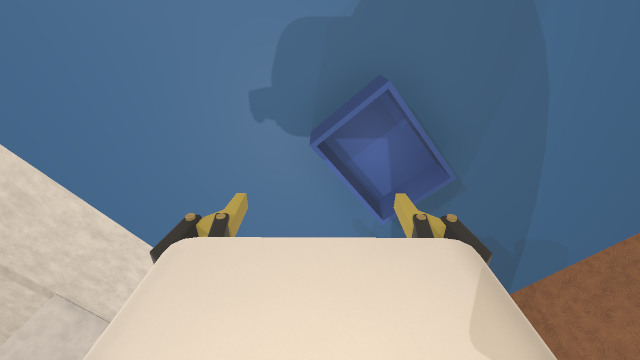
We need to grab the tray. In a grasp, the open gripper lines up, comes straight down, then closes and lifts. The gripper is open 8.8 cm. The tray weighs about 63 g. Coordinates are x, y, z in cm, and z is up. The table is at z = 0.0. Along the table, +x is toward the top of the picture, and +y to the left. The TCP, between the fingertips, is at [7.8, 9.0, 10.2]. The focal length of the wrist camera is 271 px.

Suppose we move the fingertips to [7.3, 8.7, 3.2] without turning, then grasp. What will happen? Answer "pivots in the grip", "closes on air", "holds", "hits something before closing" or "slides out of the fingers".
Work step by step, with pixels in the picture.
Open fingertips: [272, 161] and [377, 162]
Their height above the table: 3.2 cm
Way in: clear.
The fingers overlap it by 0.6 cm from their tips.
Width at the pads: 1.2 cm
Once gripped, the pads press on it head-on.
Weight: about 63 g
Center of mass: [379, 152], 4.4 cm horizontally from the middle of where it's gripped
The pads can hold that.
Answer: holds

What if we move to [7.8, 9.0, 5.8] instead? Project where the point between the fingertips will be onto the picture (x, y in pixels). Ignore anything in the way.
[321, 169]

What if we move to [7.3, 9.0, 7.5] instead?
[320, 186]

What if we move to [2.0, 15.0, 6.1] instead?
[248, 234]

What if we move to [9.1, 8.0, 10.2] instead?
[337, 181]
